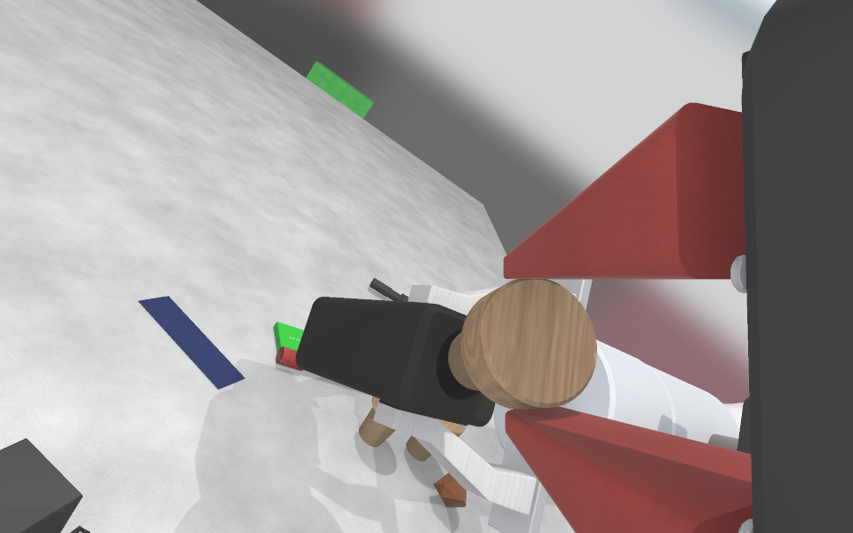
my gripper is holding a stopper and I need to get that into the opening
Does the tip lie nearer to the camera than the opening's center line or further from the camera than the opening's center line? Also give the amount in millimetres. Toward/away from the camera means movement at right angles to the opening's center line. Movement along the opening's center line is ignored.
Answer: Nearer, 1 mm
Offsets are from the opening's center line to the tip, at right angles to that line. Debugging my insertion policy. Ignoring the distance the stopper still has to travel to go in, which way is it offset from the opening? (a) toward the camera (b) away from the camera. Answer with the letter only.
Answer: a
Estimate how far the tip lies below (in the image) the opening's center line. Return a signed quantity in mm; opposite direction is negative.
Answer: -2
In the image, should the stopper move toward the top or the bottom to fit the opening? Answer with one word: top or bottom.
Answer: bottom
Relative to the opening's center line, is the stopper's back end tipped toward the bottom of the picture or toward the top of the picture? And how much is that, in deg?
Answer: Up, 11°
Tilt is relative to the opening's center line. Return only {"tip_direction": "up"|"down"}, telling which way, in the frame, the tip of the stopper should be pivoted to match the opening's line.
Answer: {"tip_direction": "up"}
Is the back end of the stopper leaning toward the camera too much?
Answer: Yes
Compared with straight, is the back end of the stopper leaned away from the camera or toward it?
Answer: Toward the camera
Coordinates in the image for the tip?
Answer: (476, 359)
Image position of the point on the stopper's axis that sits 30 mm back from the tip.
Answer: (523, 344)
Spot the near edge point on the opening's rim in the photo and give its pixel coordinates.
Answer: (437, 358)
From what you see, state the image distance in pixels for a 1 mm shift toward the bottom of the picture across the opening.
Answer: 3.2
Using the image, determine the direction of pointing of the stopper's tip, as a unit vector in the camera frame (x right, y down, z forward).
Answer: [-0.32, 0.29, 0.90]
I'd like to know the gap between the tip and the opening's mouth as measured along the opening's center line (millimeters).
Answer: 6 mm
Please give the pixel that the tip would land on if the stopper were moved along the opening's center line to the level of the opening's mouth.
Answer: (464, 356)
